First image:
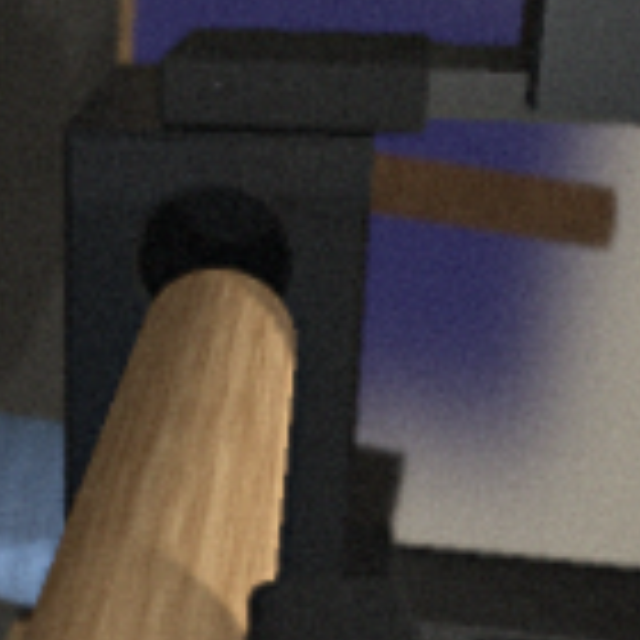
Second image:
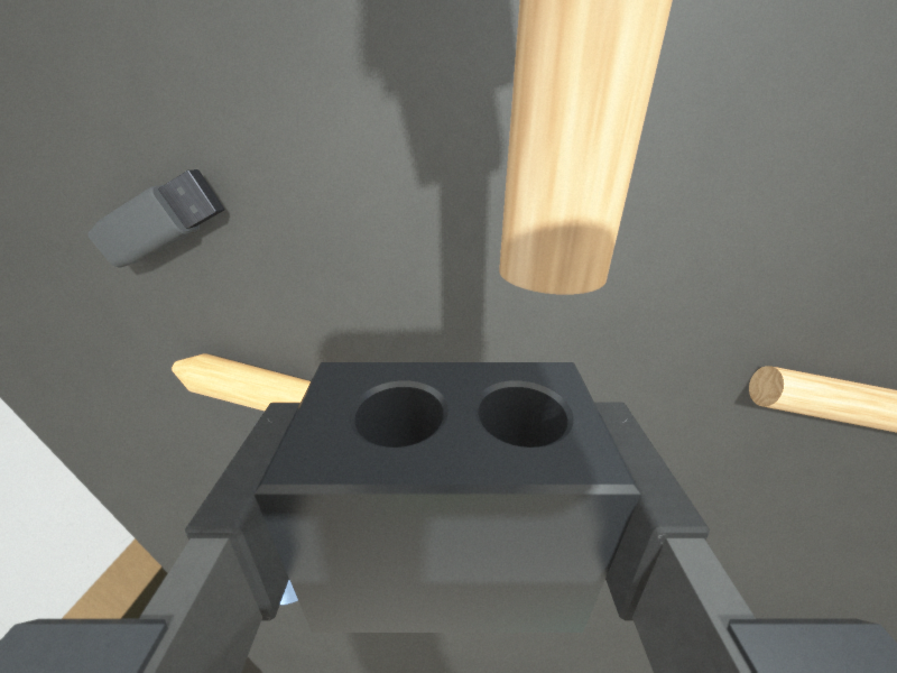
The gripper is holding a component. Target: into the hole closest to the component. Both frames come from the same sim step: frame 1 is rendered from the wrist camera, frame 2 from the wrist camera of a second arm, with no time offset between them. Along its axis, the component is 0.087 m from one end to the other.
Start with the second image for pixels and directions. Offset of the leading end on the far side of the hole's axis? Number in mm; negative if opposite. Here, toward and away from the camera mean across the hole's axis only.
-2.3
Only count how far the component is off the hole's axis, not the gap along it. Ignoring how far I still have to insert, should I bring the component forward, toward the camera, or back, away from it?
I should bring it back.
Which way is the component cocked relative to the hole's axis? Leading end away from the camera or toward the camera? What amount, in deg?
0°
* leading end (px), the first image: (218, 343)
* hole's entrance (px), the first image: (210, 263)
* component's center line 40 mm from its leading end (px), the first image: (163, 575)
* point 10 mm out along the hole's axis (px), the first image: (201, 294)
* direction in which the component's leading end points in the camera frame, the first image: [0.17, -0.32, 0.93]
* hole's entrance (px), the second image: (522, 410)
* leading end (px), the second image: (551, 273)
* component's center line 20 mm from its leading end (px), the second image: (582, 69)
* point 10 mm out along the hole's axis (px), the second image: (529, 358)
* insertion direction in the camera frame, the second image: [0.00, 0.85, 0.52]
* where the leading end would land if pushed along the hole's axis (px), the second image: (528, 421)
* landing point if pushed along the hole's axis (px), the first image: (237, 259)
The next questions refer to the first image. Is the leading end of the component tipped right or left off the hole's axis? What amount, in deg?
0°
